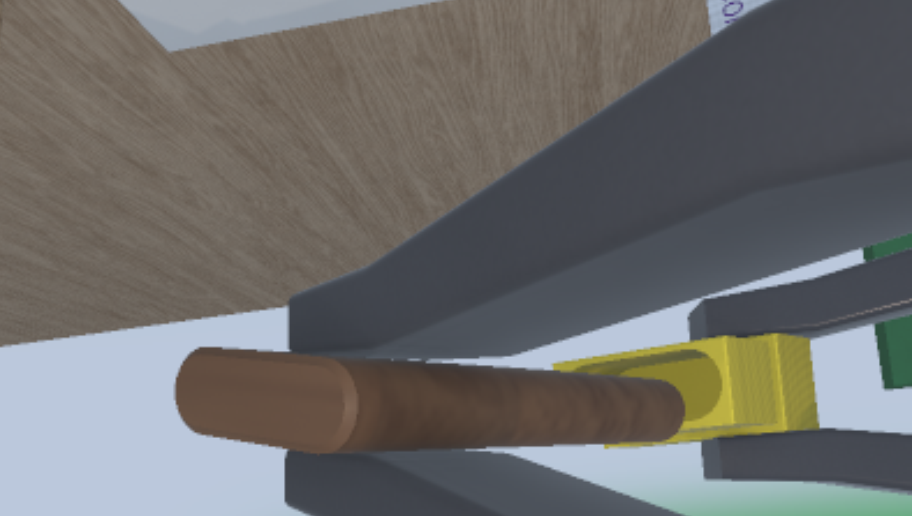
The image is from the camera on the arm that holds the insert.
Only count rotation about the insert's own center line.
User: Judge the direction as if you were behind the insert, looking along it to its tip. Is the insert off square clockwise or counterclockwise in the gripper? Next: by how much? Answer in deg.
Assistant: clockwise, 4 degrees
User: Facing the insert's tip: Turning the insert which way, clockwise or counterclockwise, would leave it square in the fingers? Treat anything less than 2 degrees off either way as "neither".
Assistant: clockwise
